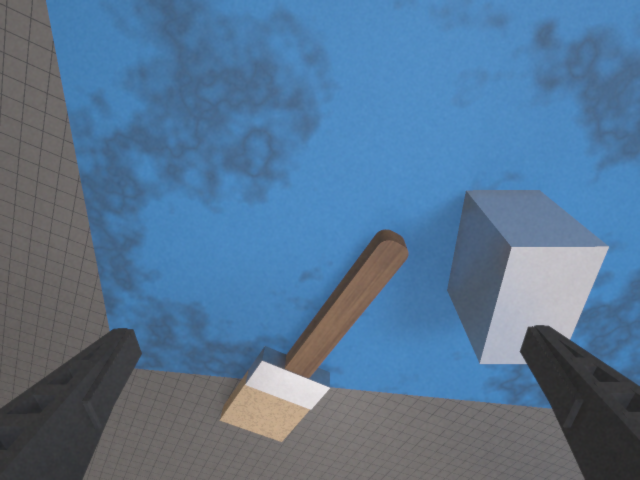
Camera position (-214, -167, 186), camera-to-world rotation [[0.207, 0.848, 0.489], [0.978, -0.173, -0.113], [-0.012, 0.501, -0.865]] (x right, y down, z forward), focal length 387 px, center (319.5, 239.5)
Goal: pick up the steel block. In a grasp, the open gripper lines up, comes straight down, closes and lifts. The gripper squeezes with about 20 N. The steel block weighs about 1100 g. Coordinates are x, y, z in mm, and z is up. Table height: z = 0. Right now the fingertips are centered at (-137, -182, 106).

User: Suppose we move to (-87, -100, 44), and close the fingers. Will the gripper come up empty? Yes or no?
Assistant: No

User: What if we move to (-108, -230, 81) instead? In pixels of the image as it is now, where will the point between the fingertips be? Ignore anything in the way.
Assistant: (220, 365)

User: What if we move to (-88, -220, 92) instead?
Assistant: (256, 419)

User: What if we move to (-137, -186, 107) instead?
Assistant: (314, 343)
